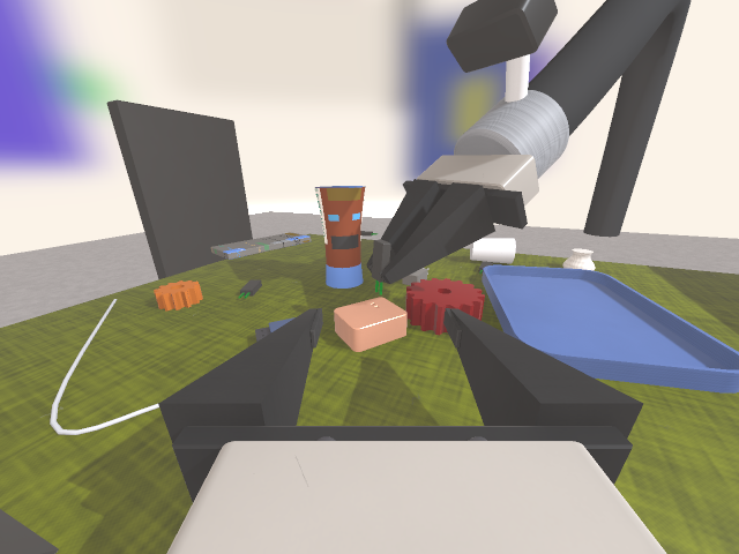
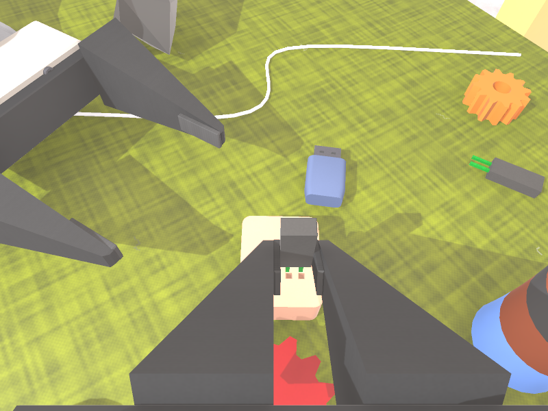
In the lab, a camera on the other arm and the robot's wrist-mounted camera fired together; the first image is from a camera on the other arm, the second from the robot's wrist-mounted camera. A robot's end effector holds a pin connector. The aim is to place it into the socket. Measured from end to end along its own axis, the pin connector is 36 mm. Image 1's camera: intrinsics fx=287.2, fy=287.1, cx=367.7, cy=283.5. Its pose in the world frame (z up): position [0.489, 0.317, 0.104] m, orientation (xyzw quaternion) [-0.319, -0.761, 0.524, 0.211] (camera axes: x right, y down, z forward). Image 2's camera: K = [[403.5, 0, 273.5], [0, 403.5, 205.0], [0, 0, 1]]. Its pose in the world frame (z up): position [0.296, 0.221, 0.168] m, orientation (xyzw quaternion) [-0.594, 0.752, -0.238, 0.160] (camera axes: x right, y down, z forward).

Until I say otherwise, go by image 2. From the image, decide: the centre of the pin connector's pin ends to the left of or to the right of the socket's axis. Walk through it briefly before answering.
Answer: Bottom at (293, 270), socket at (295, 275)
Gap along the axis ≈ 9.4 mm
Pushed straight in, it lands at (292, 279)
Its miss has a component of 2.4 px to the left
Scale that way ≈ 2.49 px/mm
Offset = 2.4 / 2.49 = 1.0 mm
Answer: left

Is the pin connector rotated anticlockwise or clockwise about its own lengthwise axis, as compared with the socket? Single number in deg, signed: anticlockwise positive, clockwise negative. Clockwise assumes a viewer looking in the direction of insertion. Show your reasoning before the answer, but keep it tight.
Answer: Across its bottom, its midline runs from (285, 270) to (302, 270)
Matched to the socket, that would run from (285, 270) to (302, 270)
So it's rolled about 0°
Answer: 0

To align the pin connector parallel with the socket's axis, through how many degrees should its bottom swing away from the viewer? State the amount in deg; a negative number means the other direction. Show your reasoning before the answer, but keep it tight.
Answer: If it were straight, the pin connector would be seen about 25° from end-on
It's seen about 21° from end-on
Its back end leans 25 - 21 = 4° toward the viewer, so its bottom points away from the viewer
Answer: -4

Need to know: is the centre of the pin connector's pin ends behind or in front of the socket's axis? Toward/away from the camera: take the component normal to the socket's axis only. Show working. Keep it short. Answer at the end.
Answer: Image 2: bottom at (293, 270), socket at (295, 275)
Image 1: bottom at (378, 293), socket at (375, 305)
Let g be the gap along the axis, d the offset away from image 2's camera, and s the offset to the right in image 2
s ≈ -1.0 mm
In image 2 it looks 1.8 mm out along the axis: 0.41 g + 0.91 d + 0.01 s = 1.8
In image 1 it looks 8.4 mm out along the axis: 0.9 g - 0.14 d + 0.41 s = 8.4
Solving: g = 9.4 mm, d = -2.3 mm
Answer: in front
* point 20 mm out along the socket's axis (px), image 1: (375, 278)
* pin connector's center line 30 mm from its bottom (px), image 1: (381, 251)
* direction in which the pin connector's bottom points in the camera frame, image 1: [-0.05, 0.93, 0.37]
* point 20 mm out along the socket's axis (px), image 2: (300, 253)
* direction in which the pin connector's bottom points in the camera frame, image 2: [0.00, 0.51, 0.86]
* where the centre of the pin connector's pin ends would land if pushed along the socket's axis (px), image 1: (378, 305)

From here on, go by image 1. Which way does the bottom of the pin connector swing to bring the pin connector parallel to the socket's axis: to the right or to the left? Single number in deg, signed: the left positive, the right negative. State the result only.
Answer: -4
